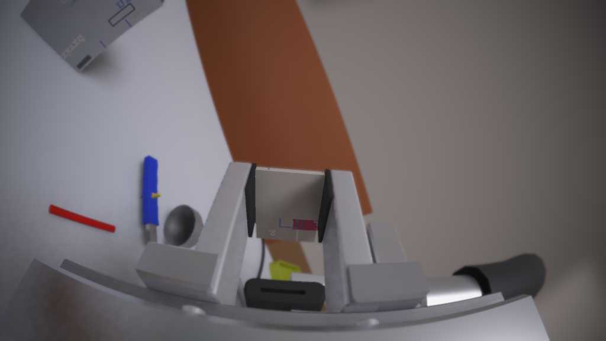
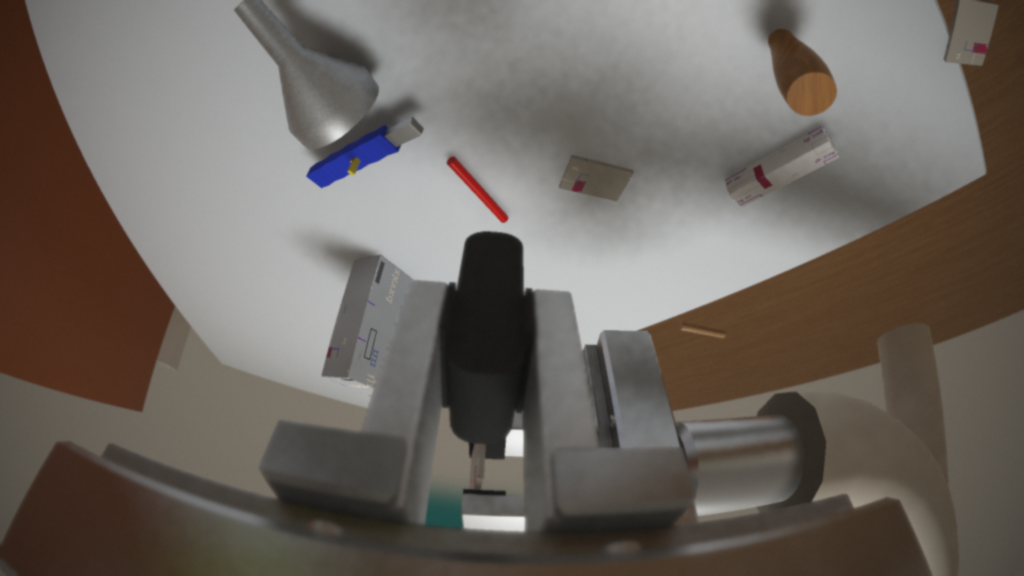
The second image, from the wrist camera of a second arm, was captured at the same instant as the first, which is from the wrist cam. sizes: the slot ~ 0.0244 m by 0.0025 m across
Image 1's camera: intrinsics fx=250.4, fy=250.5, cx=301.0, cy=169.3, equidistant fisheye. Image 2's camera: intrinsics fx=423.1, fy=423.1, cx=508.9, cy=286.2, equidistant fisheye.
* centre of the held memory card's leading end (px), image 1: (285, 239)
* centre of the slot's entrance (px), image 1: (282, 290)
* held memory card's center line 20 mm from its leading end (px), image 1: (288, 199)
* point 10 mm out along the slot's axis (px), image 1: (283, 281)
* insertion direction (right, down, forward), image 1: [-0.08, 0.84, 0.54]
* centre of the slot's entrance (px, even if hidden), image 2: (489, 365)
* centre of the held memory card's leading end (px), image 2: (482, 447)
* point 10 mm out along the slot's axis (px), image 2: (487, 388)
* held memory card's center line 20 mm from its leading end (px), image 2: (475, 471)
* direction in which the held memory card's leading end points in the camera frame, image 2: [0.18, -0.76, -0.63]
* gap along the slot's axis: 44.2 mm
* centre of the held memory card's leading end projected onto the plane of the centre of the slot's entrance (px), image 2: (489, 365)
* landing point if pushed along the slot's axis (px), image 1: (282, 290)
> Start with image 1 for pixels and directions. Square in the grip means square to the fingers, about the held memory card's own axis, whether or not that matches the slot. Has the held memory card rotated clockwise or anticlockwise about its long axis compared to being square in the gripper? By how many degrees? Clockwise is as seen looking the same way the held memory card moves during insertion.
0°
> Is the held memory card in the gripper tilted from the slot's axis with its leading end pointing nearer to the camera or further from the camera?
nearer
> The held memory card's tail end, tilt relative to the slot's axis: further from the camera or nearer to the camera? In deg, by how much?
6° further
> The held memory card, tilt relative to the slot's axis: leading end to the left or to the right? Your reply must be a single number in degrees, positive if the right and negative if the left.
0
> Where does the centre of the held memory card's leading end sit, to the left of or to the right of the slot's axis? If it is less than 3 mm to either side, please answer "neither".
neither
